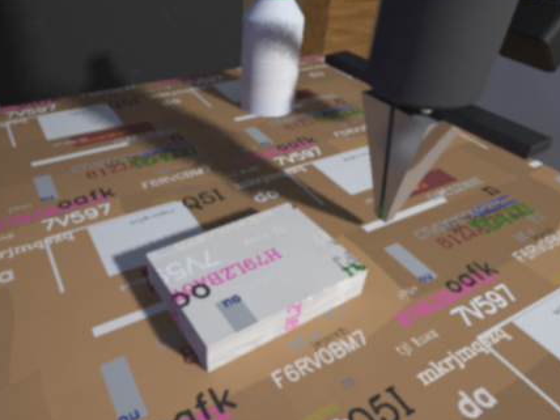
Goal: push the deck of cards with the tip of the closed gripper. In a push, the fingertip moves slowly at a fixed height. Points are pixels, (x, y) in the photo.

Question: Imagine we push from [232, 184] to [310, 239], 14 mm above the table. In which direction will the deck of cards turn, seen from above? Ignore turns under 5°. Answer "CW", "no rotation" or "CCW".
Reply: CW
